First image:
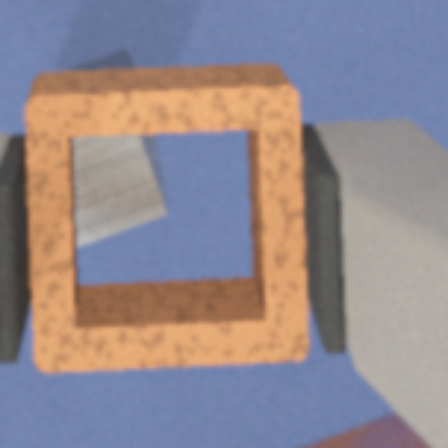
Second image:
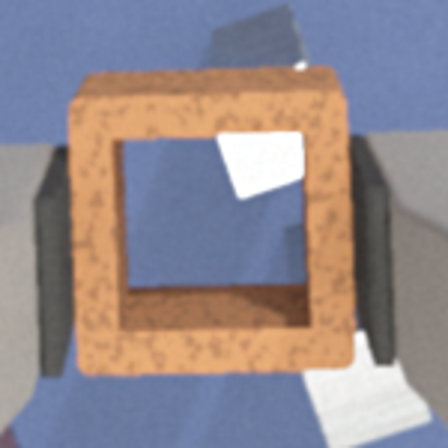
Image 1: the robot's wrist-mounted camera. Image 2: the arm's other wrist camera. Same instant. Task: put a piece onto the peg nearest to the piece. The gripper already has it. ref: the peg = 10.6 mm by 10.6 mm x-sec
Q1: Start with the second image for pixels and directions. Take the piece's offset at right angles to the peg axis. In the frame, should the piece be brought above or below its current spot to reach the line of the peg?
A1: Above
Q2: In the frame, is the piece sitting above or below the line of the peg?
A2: Below
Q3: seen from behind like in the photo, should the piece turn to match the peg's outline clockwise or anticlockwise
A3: anticlockwise
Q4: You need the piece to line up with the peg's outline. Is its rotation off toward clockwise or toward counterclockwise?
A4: It's off toward clockwise.
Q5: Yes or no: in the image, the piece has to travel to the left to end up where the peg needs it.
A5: No
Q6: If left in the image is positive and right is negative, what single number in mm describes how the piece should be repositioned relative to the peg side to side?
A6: -5.7 mm
